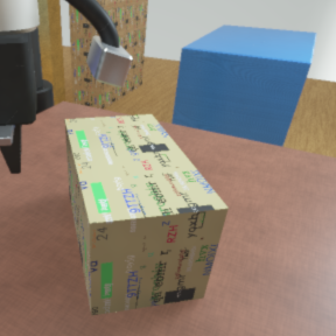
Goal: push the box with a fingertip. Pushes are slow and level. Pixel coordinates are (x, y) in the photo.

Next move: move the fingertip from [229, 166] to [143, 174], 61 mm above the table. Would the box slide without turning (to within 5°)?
Yes
